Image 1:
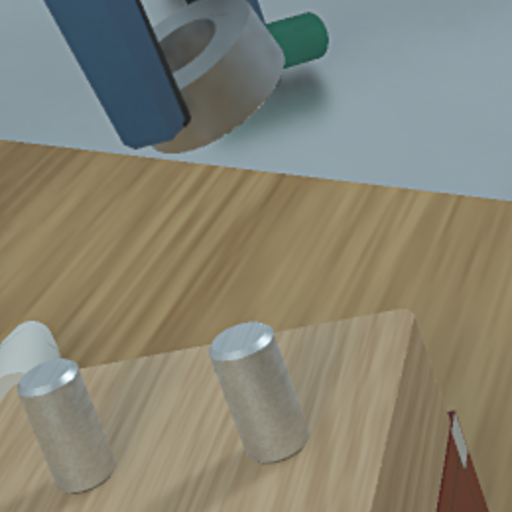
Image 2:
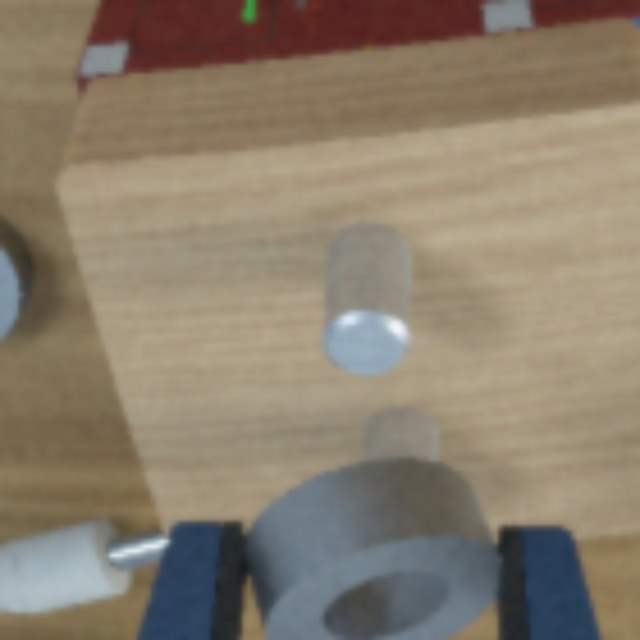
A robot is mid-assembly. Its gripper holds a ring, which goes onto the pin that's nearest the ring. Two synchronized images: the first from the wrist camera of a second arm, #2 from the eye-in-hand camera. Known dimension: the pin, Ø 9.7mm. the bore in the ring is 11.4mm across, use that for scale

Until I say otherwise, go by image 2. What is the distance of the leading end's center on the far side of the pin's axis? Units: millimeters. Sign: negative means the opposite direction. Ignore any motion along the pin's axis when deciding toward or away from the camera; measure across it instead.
-9.4
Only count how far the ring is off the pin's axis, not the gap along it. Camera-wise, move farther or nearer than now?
Farther
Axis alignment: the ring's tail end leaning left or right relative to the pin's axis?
right
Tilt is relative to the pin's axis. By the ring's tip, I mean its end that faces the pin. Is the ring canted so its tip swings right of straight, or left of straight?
Left
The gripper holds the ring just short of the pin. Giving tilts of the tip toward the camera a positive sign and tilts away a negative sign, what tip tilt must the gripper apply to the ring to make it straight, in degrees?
-9°
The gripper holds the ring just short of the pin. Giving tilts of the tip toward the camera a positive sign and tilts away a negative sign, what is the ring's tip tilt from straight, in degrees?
+9°
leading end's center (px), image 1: (215, 97)
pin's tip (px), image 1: (238, 337)
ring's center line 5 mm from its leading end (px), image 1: (195, 70)
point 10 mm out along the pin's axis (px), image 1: (215, 275)
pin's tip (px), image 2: (365, 348)
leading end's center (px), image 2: (358, 526)
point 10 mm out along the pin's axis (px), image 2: (364, 409)
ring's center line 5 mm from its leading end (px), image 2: (374, 570)
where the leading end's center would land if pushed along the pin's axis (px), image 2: (364, 285)
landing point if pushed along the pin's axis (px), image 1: (299, 329)
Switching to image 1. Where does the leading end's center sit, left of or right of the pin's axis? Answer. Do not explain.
right
